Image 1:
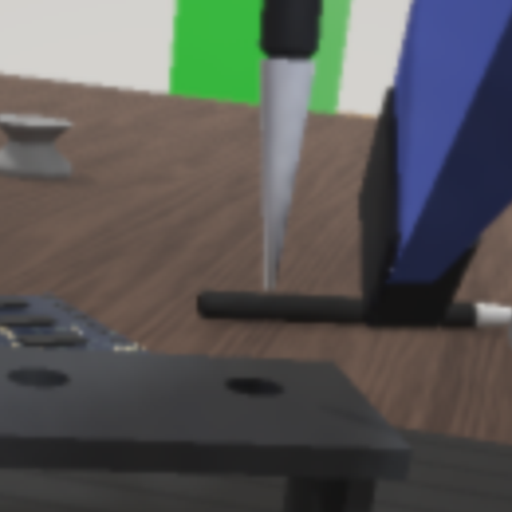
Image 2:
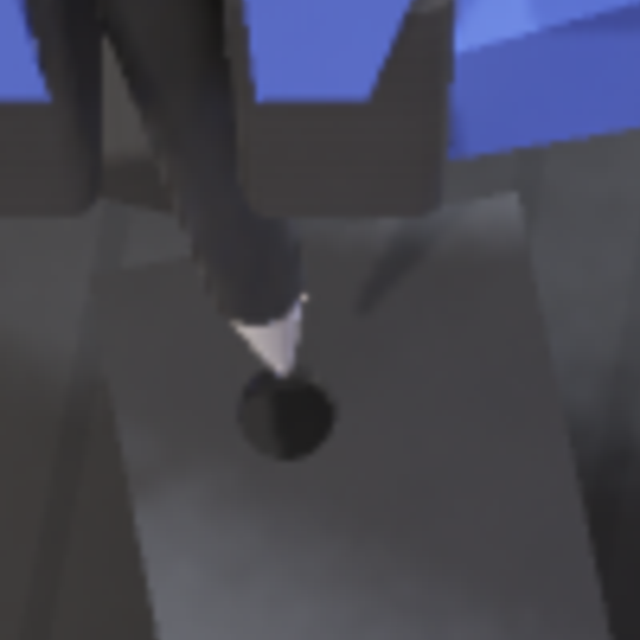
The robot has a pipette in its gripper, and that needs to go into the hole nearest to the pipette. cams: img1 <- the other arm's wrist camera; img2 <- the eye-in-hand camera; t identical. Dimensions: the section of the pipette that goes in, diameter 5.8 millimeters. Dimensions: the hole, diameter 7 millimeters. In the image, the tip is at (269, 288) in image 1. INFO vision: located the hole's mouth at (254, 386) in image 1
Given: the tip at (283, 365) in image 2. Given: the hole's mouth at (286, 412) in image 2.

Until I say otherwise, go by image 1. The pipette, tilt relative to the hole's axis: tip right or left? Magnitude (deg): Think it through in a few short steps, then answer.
Tip at (269, 288)
20 mm back along its center line: (285, 92)
If it were straight, that would be at (292, 93)
The difference has a component of 7.6 px left
At about 9.74 px/mm, that's 7.6 / 9.74 = 0.8 mm
Its back end leans asin(0.8 / 20) = 2° that way, so its tip points right
Answer: right, 2°

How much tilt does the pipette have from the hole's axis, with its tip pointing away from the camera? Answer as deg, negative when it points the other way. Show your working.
If it were straight, the pipette would be seen about 78° from end-on
It's seen about 80° from end-on
Its back end leans 80 - 78 = 2° away from the camera, so its tip points toward the camera
Answer: -2
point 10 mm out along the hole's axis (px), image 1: (264, 298)
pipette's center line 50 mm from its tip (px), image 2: (215, 150)
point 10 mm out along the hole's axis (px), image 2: (282, 376)
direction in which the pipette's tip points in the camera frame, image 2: [0.04, 0.06, 1.00]
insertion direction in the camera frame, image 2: [0.00, 0.10, 1.00]
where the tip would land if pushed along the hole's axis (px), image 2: (288, 406)
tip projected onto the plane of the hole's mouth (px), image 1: (258, 387)

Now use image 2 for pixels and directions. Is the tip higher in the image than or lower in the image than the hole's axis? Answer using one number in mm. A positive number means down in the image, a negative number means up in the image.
-0.5
